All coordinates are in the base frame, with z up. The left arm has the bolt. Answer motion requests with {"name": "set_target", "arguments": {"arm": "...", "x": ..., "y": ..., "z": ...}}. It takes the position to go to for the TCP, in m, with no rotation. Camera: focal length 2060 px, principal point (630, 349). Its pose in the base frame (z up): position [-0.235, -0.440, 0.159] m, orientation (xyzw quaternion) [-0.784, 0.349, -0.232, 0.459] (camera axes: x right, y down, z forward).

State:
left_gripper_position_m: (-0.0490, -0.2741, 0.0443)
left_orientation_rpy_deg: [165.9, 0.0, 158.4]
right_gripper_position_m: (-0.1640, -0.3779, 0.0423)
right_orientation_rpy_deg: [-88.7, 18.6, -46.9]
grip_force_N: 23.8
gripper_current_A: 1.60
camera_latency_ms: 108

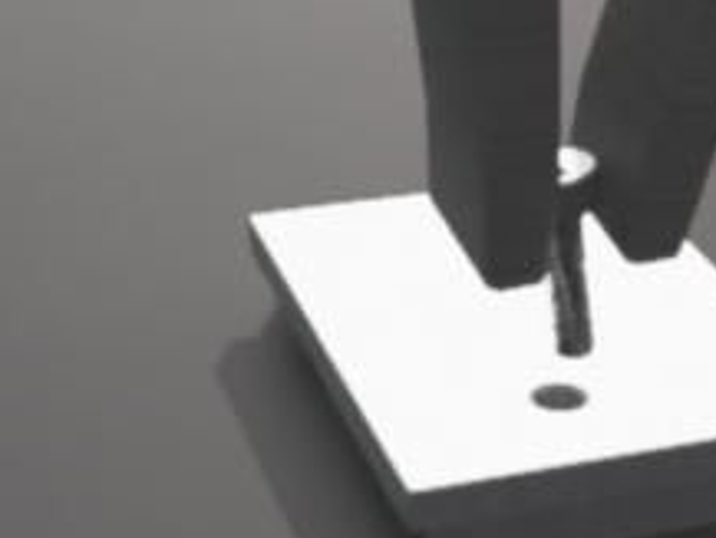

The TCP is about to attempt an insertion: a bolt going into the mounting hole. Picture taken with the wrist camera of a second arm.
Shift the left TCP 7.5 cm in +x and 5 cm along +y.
{"name": "set_target", "arguments": {"arm": "left", "x": 0.0260, "y": -0.2241, "z": 0.0443}}

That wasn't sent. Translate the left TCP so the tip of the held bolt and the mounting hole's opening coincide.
{"name": "set_target", "arguments": {"arm": "left", "x": -0.0470, "y": -0.2698, "z": 0.0345}}
